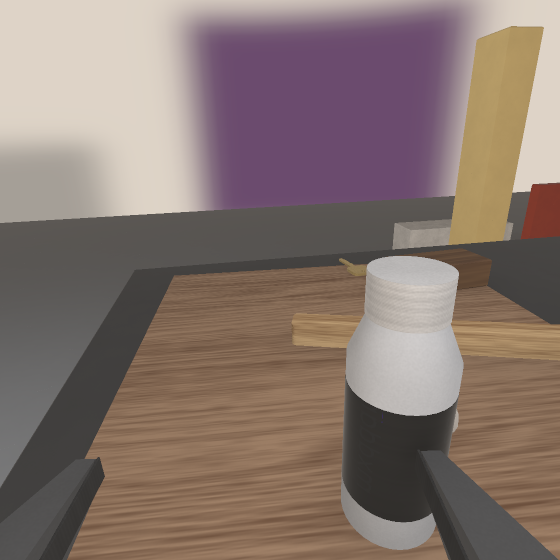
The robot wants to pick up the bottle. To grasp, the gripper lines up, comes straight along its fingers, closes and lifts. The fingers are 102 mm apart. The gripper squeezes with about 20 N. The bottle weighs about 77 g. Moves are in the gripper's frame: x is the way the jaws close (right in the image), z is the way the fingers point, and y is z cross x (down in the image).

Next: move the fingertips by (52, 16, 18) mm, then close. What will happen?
It's held firmly, and lifts cleanly.

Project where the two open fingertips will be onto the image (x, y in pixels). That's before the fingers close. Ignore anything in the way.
(264, 456) and (530, 449)

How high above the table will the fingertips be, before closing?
31 mm
